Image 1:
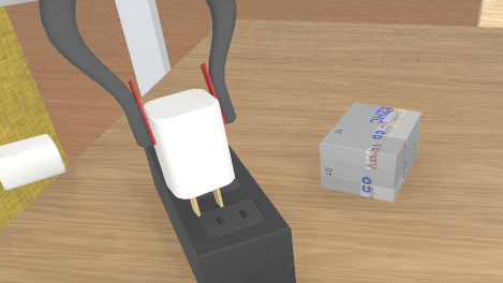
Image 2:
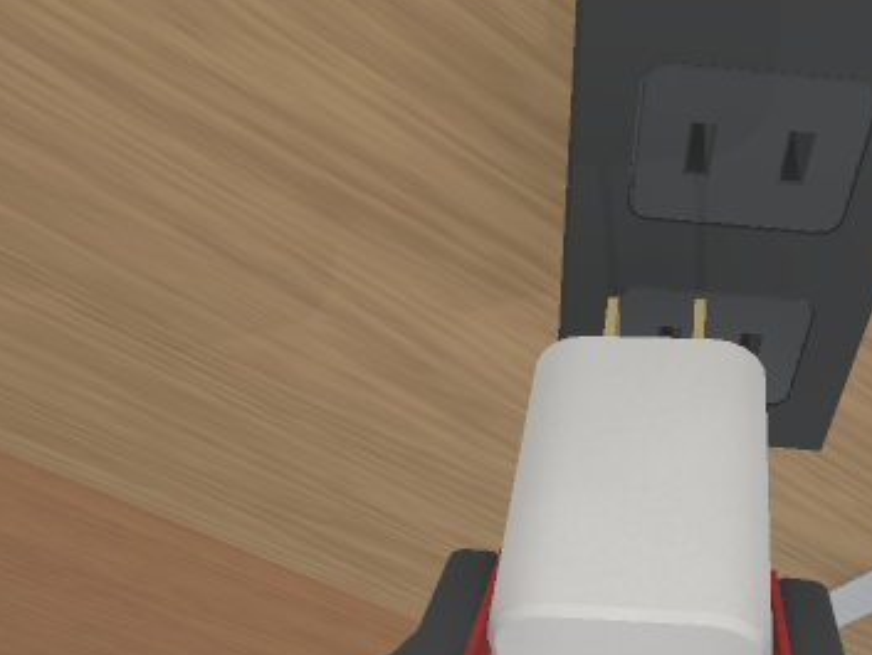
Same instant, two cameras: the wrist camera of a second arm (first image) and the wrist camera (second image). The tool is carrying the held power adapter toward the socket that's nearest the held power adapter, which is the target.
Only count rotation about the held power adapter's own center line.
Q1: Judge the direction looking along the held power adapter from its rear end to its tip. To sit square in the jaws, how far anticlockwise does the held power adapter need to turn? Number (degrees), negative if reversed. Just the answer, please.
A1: -4

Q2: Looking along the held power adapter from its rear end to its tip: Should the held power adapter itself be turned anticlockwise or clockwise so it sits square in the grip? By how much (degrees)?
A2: 4° clockwise
